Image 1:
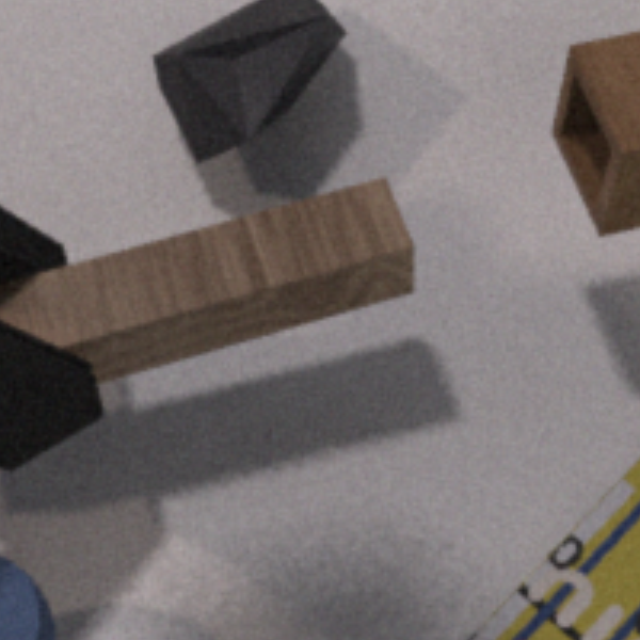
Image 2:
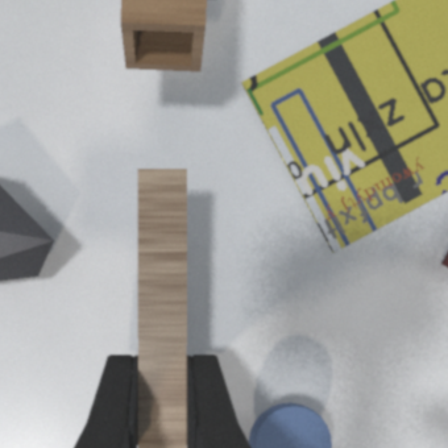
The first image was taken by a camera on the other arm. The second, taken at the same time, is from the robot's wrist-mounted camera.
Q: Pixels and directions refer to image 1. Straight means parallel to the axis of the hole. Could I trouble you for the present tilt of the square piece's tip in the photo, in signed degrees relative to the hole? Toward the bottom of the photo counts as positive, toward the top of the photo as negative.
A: -3°
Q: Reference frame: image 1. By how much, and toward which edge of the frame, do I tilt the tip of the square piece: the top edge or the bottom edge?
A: 3° toward the bottom edge
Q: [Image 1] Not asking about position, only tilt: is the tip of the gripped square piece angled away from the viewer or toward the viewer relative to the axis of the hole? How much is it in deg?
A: toward, 1°
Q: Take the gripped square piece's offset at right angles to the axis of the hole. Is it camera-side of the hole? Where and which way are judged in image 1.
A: No.
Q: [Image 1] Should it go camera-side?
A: Yes.
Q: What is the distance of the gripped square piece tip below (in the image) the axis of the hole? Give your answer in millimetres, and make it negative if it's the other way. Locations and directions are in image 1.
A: 6.5
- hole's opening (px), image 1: [584, 142]
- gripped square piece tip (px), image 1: [399, 235]
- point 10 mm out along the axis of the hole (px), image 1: [508, 158]
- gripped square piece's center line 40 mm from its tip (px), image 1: [96, 321]
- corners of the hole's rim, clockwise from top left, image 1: [574, 72], [612, 149], [595, 211], [560, 135]
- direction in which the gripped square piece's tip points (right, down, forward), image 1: [0.96, -0.27, 0.11]
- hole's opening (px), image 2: [163, 48]
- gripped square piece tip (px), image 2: [162, 176]
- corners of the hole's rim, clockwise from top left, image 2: [132, 30], [193, 32], [190, 65], [135, 63]
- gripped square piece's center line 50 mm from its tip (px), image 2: [162, 389]
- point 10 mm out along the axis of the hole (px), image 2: [161, 94]
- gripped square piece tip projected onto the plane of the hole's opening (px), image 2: [166, 74]
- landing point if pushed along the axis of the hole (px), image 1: [574, 196]
